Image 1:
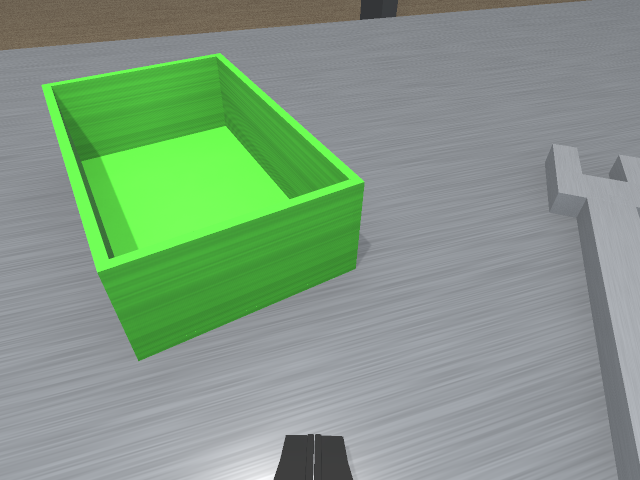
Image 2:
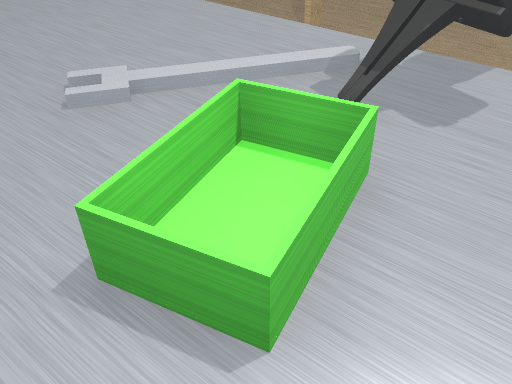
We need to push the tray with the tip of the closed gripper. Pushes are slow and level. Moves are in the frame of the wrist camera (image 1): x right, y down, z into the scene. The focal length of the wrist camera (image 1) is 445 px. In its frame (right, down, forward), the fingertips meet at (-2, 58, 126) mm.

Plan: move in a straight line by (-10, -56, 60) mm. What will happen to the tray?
It slides, and turns counterclockwise by about 5° (seen from above).

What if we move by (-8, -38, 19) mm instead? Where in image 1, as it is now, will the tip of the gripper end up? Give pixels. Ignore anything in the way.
(292, 300)

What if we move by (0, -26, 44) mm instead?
(315, 323)
